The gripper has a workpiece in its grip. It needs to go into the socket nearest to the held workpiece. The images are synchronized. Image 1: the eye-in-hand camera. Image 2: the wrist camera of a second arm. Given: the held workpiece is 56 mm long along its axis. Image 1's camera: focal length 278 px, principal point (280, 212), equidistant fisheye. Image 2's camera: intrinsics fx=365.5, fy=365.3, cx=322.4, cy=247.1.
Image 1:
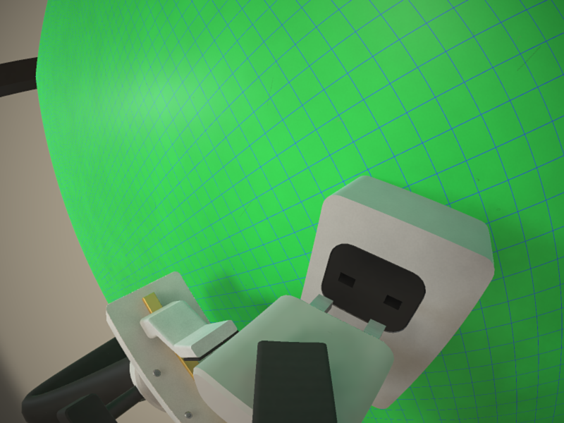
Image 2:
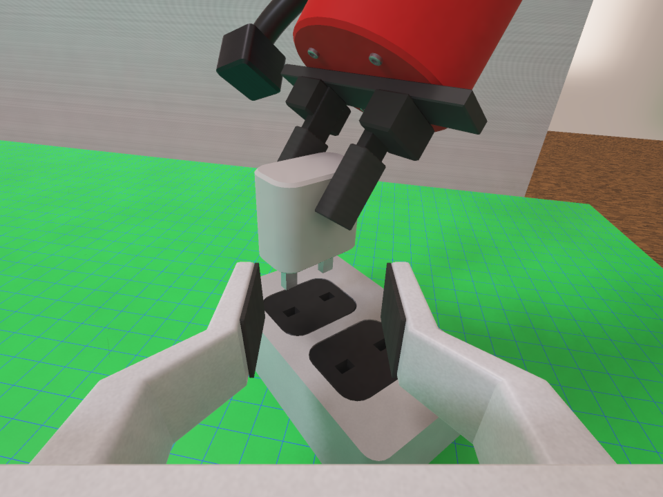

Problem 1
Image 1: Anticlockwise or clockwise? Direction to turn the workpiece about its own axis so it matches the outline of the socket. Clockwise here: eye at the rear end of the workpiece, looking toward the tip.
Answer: clockwise
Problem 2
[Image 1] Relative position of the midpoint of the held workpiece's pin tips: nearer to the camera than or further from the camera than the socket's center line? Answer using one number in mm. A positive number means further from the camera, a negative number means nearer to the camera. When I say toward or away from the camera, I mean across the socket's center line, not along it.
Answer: -0.1
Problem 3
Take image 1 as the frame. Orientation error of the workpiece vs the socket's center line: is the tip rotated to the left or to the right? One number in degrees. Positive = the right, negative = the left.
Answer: 1
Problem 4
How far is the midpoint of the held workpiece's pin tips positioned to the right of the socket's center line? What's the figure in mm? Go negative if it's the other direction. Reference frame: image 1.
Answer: -1.5
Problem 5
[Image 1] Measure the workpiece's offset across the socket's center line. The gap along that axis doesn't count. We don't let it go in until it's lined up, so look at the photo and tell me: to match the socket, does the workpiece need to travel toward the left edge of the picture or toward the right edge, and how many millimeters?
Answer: Toward the right edge, 1.5 mm
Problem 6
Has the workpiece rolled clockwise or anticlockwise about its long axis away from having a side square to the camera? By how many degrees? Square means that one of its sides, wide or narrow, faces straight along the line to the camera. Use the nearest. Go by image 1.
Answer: anticlockwise, 12 degrees
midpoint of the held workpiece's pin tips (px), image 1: (351, 312)
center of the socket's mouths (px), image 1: (369, 291)
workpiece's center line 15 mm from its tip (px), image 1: (332, 338)
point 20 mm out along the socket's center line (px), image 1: (350, 320)
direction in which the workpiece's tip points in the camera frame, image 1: [0.60, -0.33, 0.73]
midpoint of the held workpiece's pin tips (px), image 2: (307, 278)
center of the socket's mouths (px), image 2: (309, 303)
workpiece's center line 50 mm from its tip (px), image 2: (310, 180)
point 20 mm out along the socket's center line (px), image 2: (311, 271)
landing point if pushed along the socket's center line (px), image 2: (306, 304)
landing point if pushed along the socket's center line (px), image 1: (366, 289)
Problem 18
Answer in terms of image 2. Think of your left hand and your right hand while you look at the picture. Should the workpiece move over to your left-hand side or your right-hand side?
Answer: It should move over to the right-hand side.
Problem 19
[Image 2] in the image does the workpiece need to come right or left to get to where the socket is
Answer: right
